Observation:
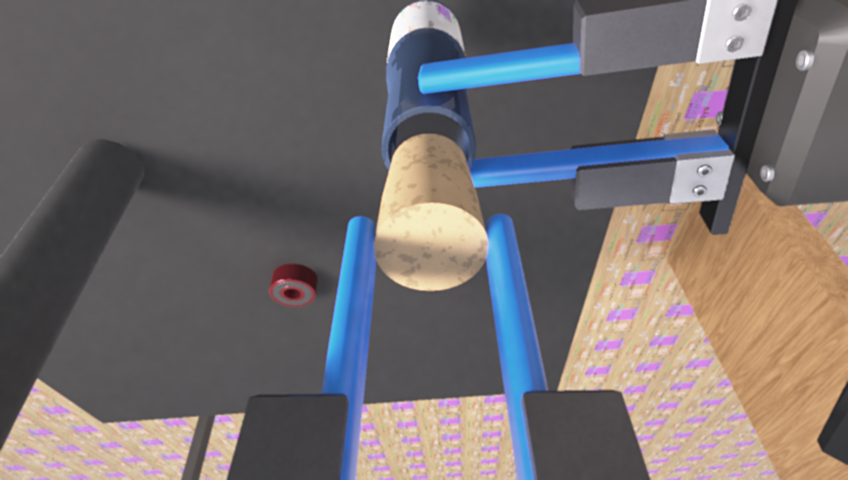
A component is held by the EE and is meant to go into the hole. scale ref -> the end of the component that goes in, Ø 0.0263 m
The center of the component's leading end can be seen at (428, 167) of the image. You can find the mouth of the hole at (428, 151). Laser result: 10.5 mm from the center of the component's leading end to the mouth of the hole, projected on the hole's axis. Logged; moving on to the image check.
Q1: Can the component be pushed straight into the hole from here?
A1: Yes. It's lined up and straight, so slide it straight in.
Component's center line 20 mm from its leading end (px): (429, 205)
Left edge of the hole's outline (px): (387, 152)
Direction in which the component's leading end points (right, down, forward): [-0.01, -0.63, 0.77]
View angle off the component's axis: 30.8°
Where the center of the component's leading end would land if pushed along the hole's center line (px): (428, 151)
